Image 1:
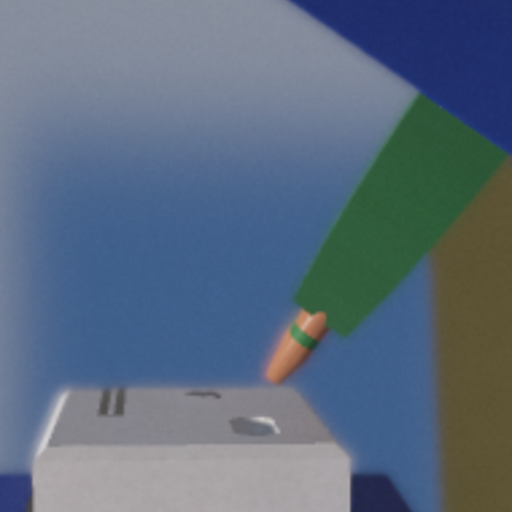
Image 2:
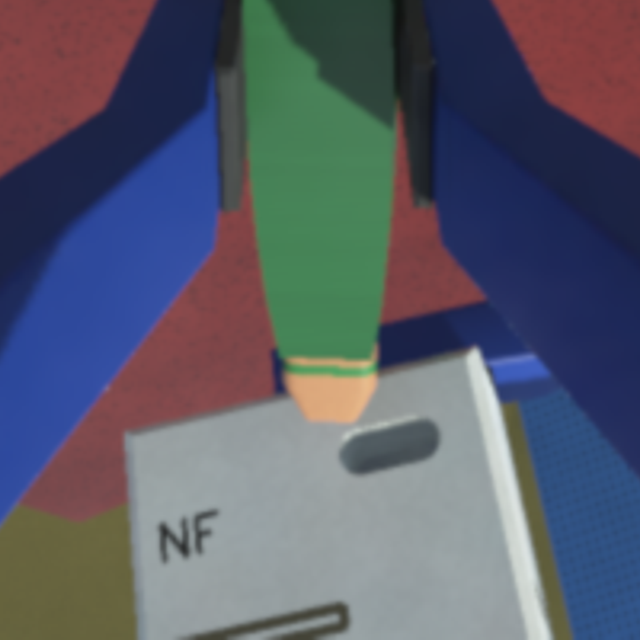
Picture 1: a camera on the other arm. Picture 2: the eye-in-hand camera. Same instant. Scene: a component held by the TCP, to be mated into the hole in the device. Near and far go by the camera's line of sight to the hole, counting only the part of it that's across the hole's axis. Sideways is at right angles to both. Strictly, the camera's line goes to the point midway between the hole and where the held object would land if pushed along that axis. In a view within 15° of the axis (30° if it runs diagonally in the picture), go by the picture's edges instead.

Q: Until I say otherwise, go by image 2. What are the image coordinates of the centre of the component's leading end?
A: (330, 415)
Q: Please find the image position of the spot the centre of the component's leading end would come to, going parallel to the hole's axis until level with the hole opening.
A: (340, 430)
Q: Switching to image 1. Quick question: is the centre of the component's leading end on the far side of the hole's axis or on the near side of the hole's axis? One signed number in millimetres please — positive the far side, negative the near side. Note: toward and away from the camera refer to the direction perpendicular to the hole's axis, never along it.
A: 4
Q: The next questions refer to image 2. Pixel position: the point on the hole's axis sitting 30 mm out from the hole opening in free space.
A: (303, 295)
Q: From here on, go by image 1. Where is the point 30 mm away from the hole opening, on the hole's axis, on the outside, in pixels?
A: (254, 44)
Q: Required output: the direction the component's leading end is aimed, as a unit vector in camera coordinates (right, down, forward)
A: [-0.54, 0.77, 0.33]
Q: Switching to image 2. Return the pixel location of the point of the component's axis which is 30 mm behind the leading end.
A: (323, 65)
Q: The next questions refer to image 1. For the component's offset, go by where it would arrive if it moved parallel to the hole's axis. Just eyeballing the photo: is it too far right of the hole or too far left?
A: It's too far right.
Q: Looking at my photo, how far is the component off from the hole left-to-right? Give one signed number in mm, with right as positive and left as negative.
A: +2 mm
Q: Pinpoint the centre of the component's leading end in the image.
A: (274, 374)
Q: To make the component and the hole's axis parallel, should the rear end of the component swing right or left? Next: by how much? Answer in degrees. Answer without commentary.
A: Left, 34°
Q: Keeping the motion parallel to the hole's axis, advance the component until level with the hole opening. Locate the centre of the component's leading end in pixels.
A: (274, 417)
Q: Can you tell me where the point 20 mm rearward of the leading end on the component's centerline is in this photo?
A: (419, 177)
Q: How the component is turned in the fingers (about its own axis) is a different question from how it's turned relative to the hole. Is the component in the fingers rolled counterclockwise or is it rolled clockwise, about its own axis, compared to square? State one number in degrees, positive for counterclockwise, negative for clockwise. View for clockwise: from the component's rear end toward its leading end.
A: -6
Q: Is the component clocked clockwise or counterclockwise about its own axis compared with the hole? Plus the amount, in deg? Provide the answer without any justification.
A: Clockwise, 10°
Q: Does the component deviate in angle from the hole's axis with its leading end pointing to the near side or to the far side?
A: Far side
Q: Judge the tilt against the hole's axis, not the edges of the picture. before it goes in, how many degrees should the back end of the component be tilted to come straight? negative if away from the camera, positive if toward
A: -14°
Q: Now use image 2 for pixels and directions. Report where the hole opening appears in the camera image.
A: (389, 445)
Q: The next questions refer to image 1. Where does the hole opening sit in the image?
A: (253, 426)
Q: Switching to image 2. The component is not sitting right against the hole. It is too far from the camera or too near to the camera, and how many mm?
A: Too far from the camera, by 3 mm.
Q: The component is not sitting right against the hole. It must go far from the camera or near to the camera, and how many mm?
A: Near to the camera, by 3 mm.
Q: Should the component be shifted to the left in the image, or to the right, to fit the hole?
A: It should be shifted to the right.
